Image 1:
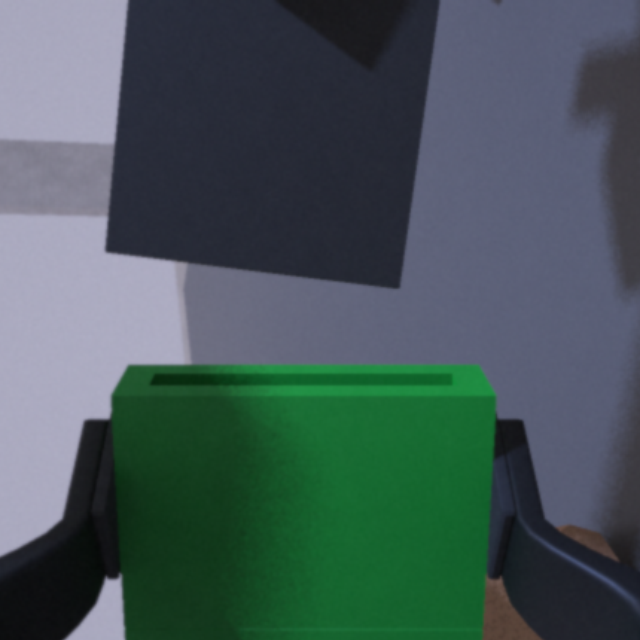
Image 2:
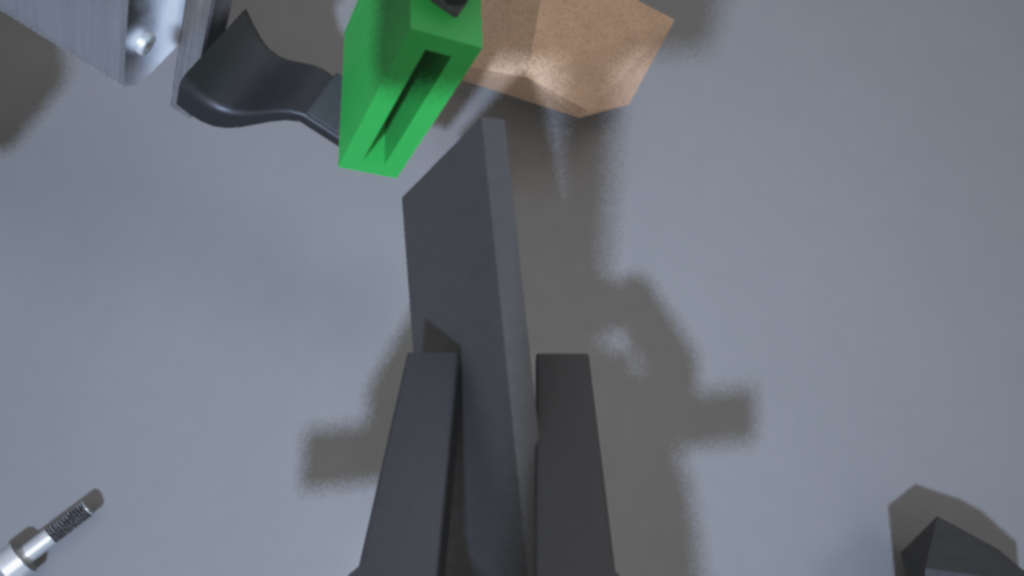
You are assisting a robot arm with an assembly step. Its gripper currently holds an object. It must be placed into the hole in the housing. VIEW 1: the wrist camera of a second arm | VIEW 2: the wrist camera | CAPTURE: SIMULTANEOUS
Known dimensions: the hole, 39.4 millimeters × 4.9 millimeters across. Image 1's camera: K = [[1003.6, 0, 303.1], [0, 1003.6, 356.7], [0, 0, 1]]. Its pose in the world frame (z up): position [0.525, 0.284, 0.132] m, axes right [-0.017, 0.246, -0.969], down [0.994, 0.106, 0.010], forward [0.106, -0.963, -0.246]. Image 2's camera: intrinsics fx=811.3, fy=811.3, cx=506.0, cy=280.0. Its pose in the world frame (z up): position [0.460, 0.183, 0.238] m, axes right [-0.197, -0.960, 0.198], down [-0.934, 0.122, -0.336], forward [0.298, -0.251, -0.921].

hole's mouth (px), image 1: (303, 379)
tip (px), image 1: (253, 269)
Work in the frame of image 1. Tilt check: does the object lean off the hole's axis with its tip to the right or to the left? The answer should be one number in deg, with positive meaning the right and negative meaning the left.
-7
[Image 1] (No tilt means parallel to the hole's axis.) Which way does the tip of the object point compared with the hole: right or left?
Left
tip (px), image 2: (447, 161)
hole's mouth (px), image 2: (402, 114)
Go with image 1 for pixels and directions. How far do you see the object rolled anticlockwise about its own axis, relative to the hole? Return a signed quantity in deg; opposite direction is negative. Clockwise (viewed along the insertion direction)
-1
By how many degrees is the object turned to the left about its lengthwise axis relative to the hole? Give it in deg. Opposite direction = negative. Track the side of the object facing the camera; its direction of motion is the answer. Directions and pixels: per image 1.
+1
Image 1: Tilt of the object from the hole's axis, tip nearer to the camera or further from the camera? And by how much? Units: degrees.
nearer, 7°
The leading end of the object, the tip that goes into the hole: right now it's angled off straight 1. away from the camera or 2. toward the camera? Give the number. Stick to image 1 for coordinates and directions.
2
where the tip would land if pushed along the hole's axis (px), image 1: (254, 364)
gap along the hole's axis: 13.1 mm
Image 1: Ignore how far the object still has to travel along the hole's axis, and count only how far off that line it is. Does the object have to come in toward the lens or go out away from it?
in
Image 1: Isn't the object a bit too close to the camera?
No
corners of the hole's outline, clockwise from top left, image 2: (425, 49), (451, 56), (384, 165), (362, 161)
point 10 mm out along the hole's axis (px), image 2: (401, 158)
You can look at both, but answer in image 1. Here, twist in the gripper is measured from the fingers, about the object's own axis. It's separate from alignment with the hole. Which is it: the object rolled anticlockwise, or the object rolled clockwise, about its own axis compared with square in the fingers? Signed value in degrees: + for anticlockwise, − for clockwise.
-29
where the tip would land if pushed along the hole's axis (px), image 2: (447, 102)
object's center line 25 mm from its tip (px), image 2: (459, 293)
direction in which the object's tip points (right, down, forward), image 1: [-0.12, 0.98, 0.16]
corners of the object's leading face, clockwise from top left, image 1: (104, 252), (111, 250), (396, 286), (399, 289)
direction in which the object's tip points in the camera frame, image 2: [-0.10, -0.97, 0.23]
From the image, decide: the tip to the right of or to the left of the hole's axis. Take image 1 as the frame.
left
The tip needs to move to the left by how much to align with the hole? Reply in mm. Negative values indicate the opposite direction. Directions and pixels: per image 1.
-6.5
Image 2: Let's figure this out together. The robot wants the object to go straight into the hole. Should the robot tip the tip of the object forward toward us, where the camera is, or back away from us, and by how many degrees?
Back away from us, 9 degrees.
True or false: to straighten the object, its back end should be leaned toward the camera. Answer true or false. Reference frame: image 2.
true
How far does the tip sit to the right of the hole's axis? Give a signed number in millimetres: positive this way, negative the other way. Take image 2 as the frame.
+8.5
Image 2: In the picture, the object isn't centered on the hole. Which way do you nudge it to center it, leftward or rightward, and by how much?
Leftward, 8.5 mm
